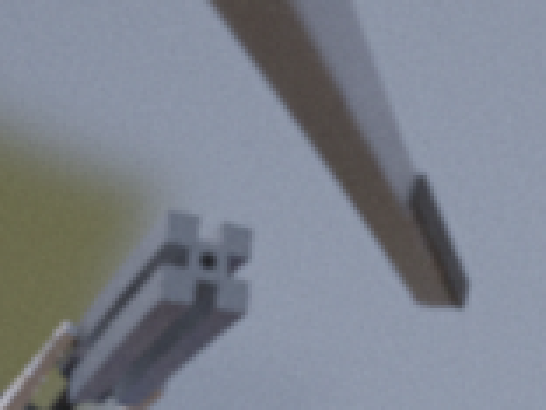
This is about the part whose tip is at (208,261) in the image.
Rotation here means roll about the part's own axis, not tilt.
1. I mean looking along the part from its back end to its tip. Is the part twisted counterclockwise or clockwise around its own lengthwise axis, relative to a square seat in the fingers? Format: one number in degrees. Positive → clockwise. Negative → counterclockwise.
+25
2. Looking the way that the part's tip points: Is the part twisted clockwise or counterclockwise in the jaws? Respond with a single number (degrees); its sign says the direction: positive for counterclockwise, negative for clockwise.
-25
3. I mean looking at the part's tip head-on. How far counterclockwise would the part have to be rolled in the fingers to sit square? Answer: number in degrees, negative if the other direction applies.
-25
